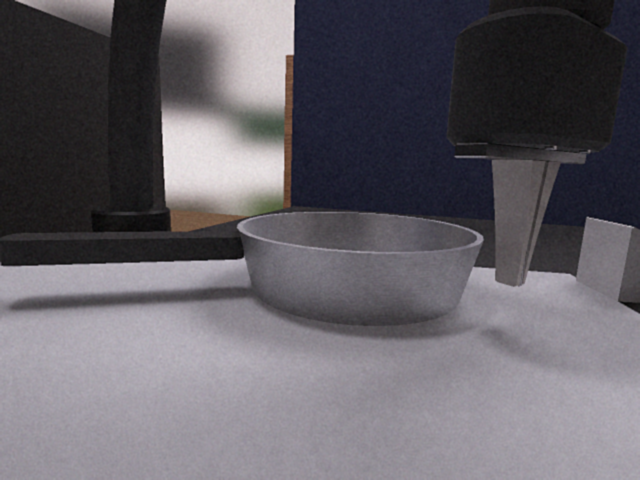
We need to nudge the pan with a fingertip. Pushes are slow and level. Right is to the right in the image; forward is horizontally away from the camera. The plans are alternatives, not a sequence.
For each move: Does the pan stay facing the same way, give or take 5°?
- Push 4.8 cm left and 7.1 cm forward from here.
No.
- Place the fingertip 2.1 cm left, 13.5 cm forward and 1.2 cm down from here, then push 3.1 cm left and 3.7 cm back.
Yes.
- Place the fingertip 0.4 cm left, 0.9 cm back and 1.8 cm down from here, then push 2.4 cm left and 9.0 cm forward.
No.
